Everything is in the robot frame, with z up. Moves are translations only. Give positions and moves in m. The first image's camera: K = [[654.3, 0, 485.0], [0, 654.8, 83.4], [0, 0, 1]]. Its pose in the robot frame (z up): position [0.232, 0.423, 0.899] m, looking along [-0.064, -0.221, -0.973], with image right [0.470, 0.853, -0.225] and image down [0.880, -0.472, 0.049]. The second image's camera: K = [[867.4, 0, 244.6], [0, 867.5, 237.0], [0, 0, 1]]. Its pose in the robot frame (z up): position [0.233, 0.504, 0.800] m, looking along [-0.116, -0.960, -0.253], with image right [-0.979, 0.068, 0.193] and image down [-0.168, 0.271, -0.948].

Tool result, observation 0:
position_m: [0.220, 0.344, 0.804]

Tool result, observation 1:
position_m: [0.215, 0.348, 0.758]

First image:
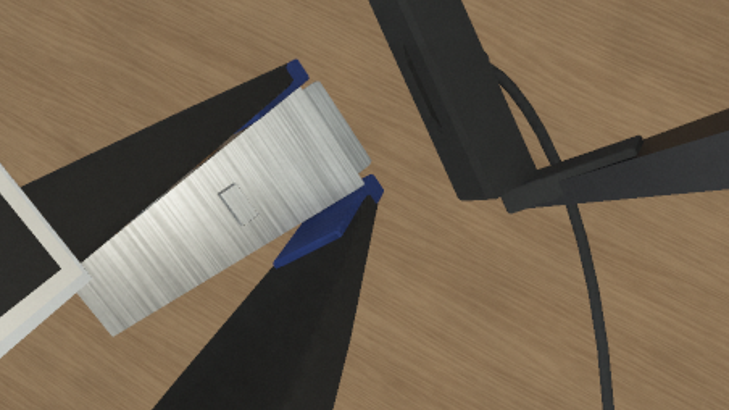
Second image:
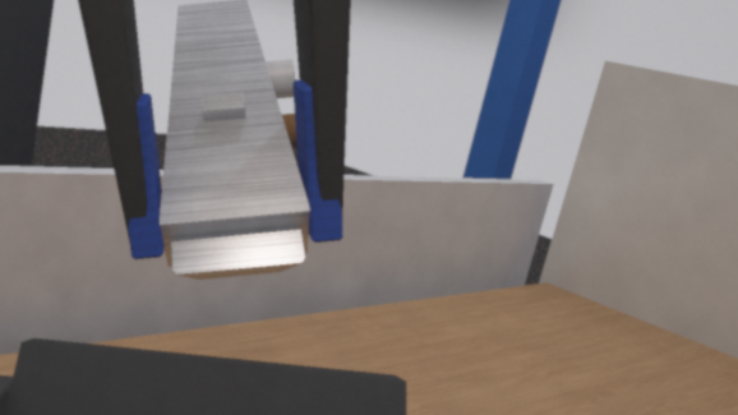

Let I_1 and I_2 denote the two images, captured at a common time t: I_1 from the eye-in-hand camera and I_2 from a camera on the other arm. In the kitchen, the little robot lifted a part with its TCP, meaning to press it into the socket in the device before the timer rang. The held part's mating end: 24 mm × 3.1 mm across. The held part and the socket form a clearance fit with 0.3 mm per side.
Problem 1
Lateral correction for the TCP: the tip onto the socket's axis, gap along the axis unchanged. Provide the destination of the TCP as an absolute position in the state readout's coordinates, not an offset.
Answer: [0.215, 0.349, 0.759]

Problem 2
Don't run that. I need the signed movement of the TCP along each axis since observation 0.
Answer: [-0.005, 0.004, -0.046]

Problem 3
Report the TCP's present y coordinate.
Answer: 0.348
